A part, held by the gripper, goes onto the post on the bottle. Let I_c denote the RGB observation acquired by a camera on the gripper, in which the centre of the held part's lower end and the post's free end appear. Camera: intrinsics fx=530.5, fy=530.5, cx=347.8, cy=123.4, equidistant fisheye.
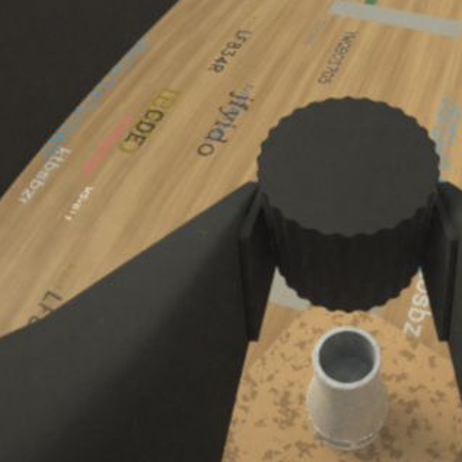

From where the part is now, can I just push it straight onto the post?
Yes. It's lined up and straight, so guide it straight on.

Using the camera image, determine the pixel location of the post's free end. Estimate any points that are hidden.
[347, 356]

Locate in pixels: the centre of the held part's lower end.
[348, 245]

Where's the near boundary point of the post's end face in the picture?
[347, 389]

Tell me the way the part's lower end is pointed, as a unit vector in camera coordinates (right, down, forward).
[0.00, 0.71, 0.71]

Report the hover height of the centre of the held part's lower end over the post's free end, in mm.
52.3 mm

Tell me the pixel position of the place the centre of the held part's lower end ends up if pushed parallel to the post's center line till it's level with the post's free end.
[348, 358]
